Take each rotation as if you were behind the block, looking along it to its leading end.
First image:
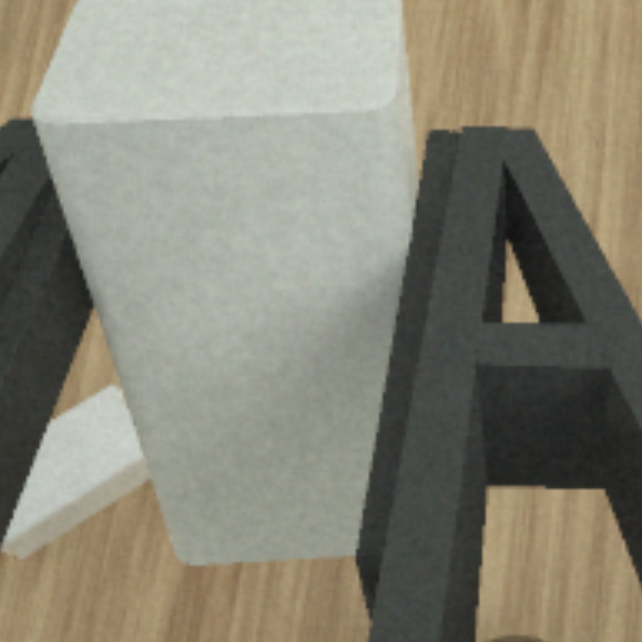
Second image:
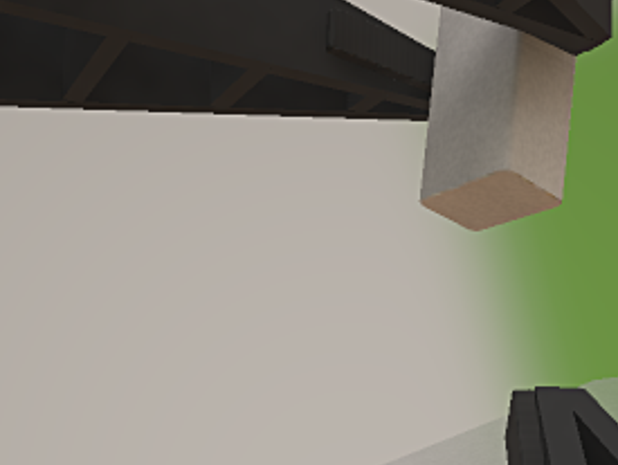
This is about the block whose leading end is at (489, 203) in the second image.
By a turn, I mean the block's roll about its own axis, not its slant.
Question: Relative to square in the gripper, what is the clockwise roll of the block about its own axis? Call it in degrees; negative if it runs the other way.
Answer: -6.5

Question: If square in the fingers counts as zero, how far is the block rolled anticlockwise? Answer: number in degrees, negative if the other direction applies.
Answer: 6.5

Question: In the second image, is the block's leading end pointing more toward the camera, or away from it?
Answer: toward
